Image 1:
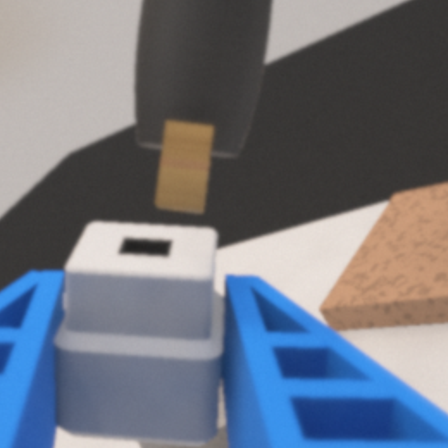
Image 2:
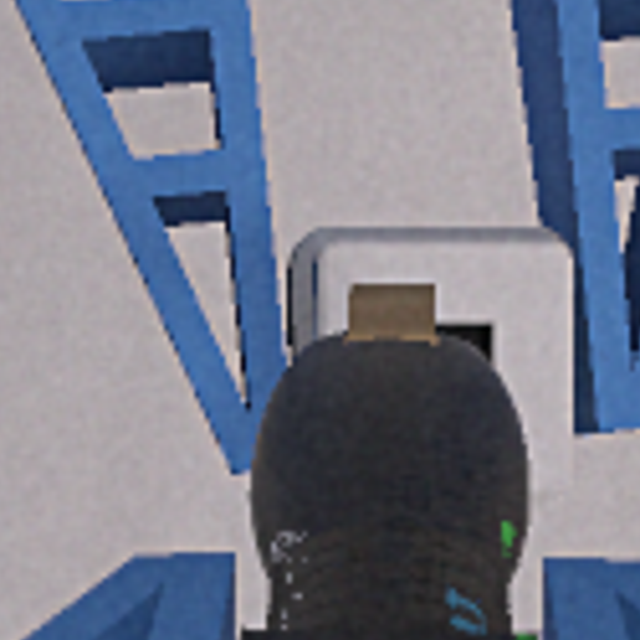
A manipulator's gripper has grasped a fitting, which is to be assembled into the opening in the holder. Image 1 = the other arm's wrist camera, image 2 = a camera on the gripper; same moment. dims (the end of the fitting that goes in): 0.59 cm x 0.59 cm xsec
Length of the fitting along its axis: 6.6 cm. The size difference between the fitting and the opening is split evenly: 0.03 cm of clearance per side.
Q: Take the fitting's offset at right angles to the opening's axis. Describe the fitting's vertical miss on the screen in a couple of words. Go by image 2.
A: Too far up

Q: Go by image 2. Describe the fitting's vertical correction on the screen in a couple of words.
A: Move it down

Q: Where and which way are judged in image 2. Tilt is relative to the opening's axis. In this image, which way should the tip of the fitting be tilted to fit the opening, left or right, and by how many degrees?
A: Left, 4 degrees

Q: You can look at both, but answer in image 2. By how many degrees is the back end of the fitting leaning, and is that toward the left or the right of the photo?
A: 4°, toward the left.

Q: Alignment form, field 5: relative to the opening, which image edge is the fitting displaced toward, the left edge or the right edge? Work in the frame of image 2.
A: Left edge

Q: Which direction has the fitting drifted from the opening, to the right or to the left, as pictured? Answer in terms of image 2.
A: It has drifted to the left.

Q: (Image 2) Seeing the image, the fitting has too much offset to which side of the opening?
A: The left

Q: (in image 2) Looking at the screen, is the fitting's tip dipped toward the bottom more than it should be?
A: No
